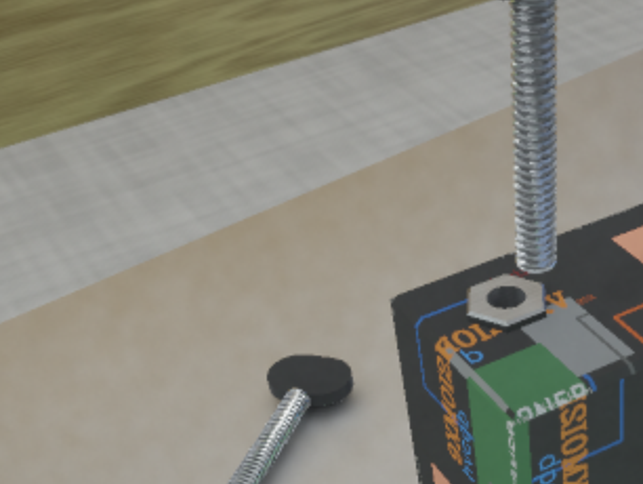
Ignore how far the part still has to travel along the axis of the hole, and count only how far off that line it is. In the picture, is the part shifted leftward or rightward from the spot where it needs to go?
It's shifted rightward.

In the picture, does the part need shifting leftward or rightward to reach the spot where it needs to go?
It needs shifting leftward.

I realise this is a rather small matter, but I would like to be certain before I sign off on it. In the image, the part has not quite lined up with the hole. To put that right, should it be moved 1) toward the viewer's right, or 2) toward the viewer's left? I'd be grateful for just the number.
2

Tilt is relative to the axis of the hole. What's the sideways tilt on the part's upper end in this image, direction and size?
Right, 2°

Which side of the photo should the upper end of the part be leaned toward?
The left.

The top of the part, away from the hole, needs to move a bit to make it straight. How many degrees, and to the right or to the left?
2° to the left

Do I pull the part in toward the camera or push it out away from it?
Push it out away from the camera, 11.1 mm.

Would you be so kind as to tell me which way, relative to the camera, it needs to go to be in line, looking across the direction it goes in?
Away from the camera
